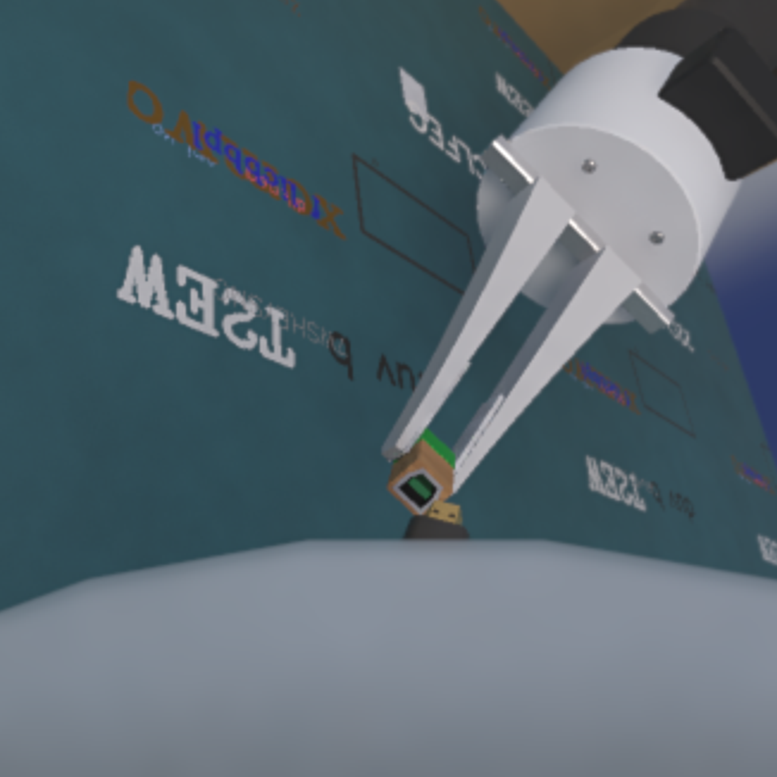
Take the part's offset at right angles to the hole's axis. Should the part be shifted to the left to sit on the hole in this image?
Yes

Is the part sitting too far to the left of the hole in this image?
No

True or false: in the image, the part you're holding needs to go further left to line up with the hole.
True

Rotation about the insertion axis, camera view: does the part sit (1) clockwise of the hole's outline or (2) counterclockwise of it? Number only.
2

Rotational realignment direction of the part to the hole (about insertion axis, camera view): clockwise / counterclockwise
clockwise

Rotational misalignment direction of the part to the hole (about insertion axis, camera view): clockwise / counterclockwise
counterclockwise

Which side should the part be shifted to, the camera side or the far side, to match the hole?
The far side, 7.8 mm.

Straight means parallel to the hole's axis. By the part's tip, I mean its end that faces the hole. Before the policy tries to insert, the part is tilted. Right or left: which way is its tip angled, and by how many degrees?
Right, 5 degrees

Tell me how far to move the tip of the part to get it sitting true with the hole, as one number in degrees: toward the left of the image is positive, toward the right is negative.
5°
